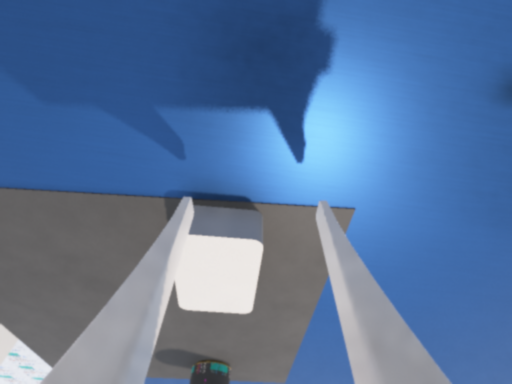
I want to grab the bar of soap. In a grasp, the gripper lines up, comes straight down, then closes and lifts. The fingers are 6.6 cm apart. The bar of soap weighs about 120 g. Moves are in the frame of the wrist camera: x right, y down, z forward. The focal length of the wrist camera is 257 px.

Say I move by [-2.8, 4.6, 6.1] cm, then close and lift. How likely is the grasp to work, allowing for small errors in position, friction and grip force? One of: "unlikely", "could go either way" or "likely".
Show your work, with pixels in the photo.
Open fingertips: [175, 261] and [262, 263]
Their height above the table: 1.2 cm
Way in: clear.
The fingers overlap it by 1.5 cm from their tips.
Width at the pads: 6.0 cm
Once gripped, the pads press on it about 5° from head-on.
Weight: about 120 g
Center of mass: [218, 264], 0.1 cm horizontally from the middle of where it's gripped
The pads can hold that.
Answer: likely
